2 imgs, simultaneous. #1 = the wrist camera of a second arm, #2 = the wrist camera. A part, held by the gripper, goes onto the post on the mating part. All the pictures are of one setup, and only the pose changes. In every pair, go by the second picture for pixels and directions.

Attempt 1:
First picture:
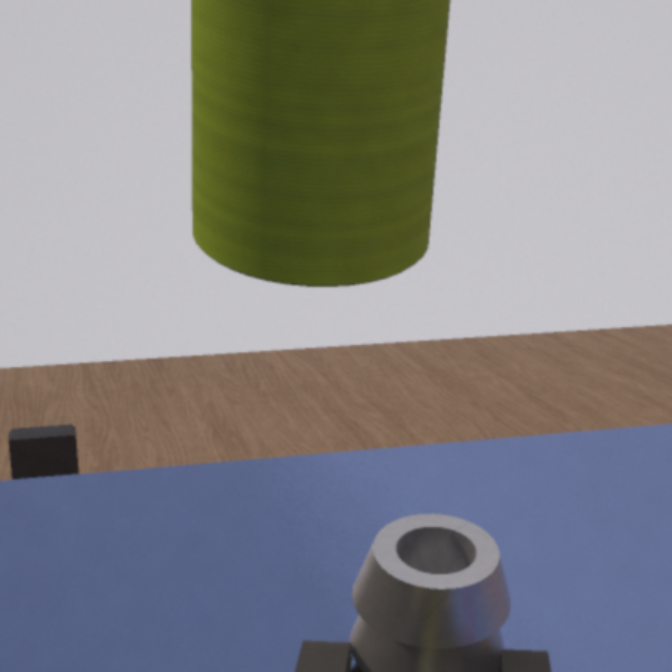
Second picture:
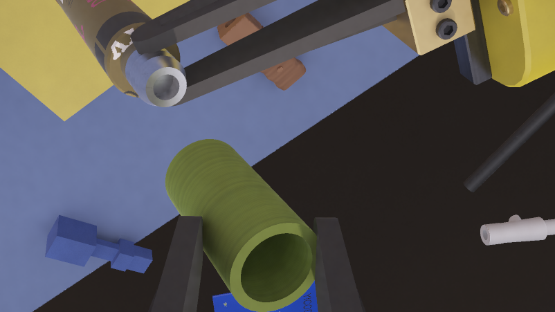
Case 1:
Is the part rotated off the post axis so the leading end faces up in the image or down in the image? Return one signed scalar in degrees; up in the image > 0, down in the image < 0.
-1
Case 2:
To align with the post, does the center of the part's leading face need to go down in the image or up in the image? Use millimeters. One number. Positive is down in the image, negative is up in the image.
-11.6
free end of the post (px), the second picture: [166, 87]
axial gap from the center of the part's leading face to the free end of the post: 23.7 mm

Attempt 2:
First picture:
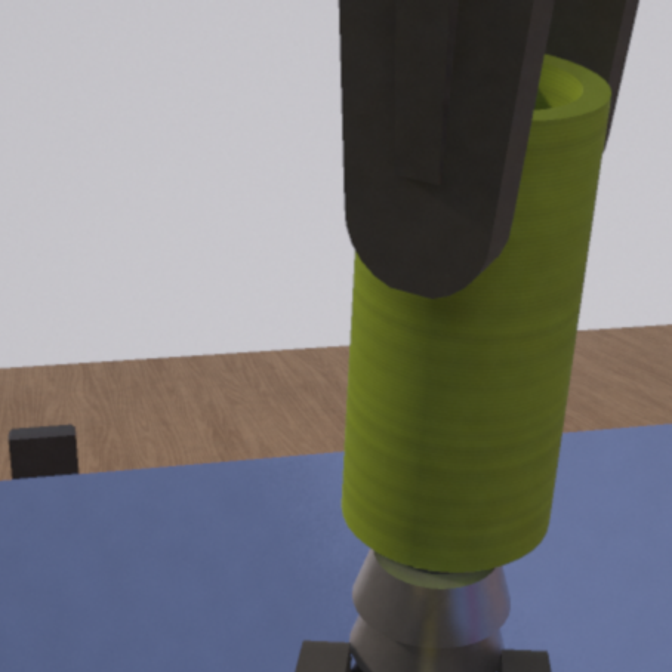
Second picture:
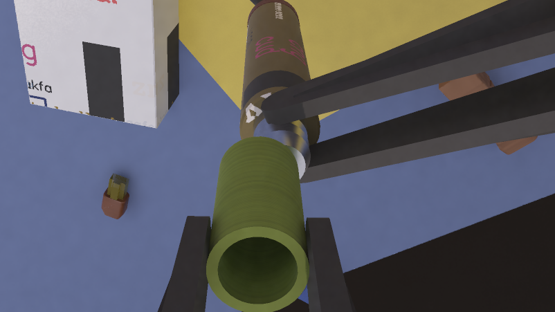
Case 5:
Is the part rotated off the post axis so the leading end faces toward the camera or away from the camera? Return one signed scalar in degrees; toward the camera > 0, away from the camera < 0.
0
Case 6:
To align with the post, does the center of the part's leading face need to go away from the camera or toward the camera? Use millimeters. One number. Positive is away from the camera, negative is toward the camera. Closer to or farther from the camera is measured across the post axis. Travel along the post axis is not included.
-1.2
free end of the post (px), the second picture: [282, 166]
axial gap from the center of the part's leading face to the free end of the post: 0.1 mm

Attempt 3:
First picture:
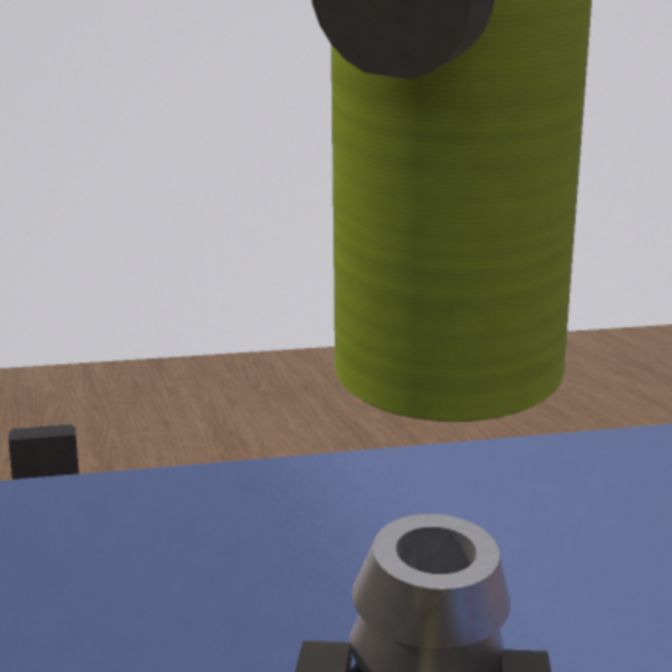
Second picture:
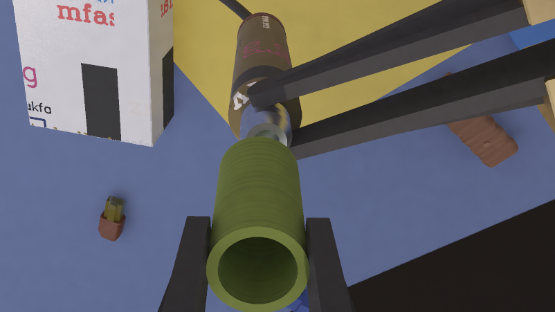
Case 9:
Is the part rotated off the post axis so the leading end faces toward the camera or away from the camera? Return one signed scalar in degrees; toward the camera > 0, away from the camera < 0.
4
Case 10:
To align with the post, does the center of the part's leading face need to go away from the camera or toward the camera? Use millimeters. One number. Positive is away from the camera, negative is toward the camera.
-1.0
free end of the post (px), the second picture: [266, 142]
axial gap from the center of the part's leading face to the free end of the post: 14.9 mm
